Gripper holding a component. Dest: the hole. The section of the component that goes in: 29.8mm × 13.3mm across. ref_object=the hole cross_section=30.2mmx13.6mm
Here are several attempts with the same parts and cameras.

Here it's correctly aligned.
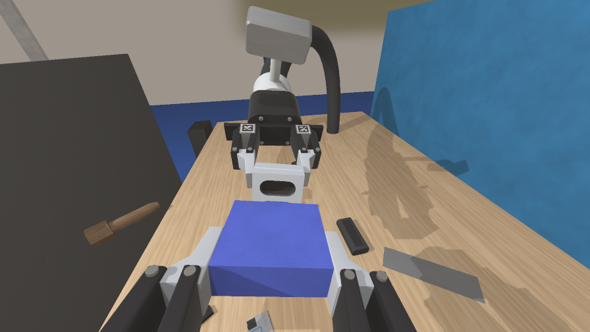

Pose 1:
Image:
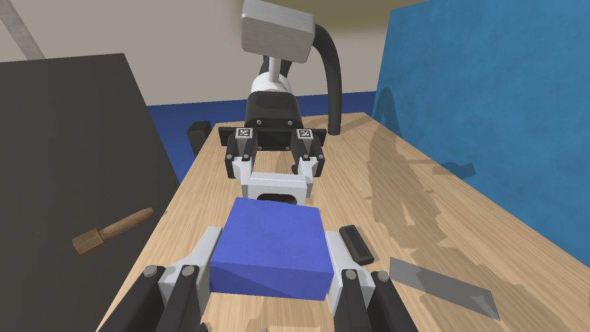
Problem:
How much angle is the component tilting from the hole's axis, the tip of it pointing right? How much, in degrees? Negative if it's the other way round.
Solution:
0
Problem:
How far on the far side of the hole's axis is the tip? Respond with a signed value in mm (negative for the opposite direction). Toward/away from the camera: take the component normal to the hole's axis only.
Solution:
0
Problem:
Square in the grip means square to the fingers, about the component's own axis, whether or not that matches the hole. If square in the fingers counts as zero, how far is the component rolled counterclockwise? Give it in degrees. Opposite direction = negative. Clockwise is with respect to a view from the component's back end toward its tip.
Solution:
-6
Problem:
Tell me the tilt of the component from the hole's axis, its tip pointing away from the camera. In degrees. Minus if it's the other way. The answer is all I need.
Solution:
0
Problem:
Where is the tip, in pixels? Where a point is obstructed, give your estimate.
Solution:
(276, 207)
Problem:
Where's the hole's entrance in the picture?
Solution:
(276, 202)
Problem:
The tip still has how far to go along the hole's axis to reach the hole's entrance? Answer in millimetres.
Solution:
7 mm

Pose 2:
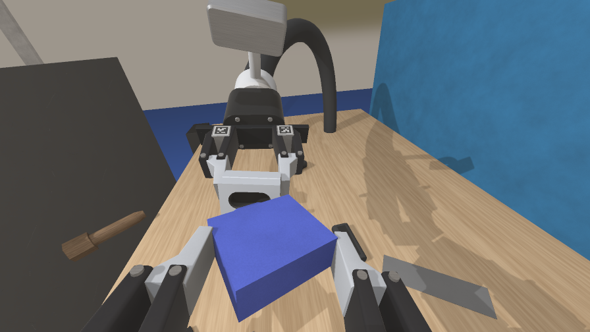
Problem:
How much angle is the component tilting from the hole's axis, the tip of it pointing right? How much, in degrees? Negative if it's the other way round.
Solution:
-30
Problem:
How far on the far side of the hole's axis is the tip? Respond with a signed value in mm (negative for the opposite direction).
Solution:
4
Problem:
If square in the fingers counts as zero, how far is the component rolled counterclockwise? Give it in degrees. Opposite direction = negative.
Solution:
3
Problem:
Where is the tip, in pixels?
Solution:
(248, 211)
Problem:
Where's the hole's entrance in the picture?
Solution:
(249, 201)
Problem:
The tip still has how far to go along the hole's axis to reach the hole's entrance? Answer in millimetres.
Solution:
8 mm

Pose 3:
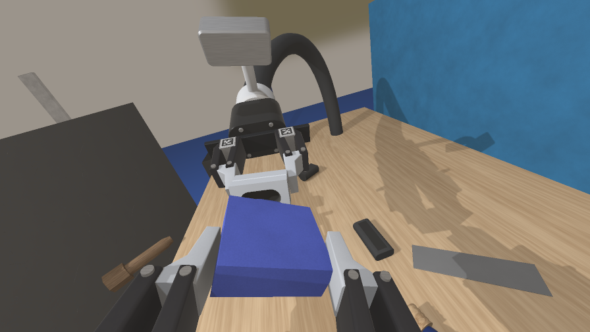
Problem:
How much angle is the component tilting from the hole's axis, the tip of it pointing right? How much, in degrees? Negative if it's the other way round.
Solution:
-10
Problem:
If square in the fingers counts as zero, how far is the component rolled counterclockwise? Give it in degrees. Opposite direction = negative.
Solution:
-13
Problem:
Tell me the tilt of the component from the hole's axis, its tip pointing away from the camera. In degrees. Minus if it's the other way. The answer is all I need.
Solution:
-4
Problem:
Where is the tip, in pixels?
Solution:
(267, 206)
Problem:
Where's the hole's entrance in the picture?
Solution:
(260, 199)
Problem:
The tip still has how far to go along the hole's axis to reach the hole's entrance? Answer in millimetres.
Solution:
8 mm

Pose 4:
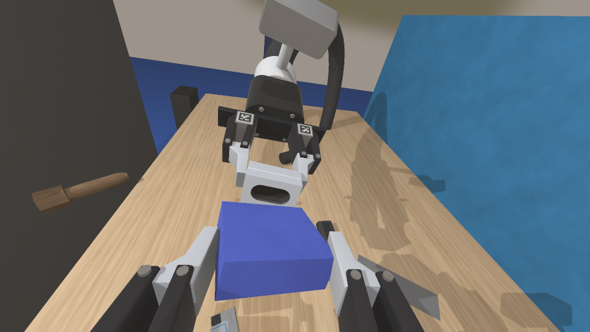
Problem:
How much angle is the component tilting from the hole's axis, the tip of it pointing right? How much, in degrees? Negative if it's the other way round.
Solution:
-15
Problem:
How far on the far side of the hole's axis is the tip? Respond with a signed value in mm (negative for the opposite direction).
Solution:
6
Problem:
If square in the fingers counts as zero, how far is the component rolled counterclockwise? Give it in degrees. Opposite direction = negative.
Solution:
-12
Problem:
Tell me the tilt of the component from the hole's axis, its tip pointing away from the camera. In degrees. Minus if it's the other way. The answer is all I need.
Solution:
11
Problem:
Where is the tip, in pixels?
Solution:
(259, 211)
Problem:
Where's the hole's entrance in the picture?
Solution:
(270, 194)
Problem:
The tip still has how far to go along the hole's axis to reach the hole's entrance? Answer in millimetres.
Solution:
14 mm

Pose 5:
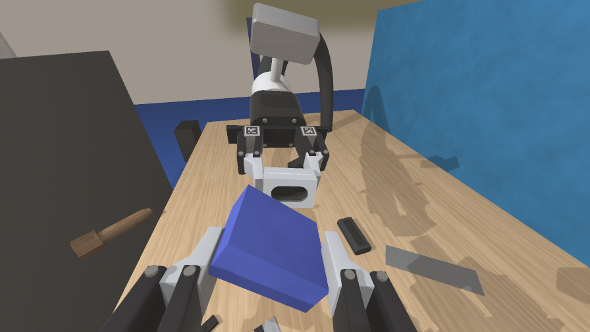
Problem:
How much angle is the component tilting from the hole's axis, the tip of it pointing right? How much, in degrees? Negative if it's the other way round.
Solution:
3
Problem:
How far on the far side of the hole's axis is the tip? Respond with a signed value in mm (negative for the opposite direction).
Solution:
-2
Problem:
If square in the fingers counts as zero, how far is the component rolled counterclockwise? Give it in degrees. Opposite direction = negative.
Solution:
-30
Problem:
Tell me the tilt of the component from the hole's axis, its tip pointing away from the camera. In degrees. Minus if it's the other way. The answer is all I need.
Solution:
1
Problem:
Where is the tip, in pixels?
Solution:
(276, 207)
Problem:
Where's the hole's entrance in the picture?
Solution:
(289, 194)
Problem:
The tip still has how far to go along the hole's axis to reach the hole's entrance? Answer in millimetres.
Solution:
20 mm

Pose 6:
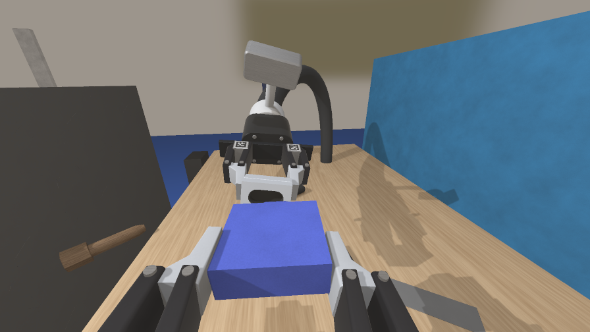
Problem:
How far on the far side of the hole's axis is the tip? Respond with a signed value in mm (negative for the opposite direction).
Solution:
-7
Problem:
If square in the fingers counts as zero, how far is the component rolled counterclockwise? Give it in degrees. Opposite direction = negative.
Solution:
7
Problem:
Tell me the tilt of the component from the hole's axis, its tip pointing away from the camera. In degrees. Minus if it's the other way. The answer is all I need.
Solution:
-10
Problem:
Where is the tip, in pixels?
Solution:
(276, 207)
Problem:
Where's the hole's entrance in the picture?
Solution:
(266, 198)
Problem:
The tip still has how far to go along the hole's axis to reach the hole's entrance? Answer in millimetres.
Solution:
29 mm

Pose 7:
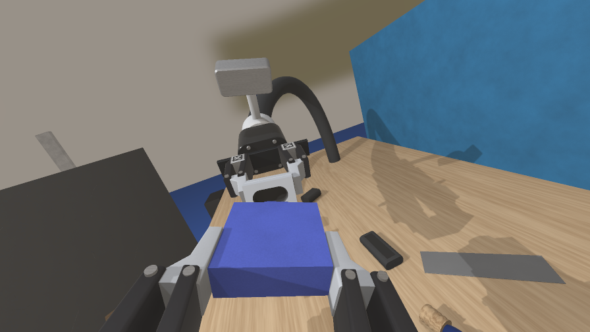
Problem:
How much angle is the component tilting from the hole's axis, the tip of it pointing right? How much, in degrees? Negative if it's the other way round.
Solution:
-2
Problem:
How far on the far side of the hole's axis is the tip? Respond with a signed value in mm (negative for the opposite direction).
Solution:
-1
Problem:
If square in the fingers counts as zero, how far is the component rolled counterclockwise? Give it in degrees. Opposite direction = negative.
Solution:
3
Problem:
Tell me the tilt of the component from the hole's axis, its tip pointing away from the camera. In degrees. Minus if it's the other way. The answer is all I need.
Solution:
-15
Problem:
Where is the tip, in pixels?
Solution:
(276, 207)
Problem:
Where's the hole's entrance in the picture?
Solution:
(270, 196)
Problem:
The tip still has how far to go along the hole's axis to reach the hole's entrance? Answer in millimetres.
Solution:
Hard to tell from this far: roughly 12 to 31 mm. A closer look would settle it.
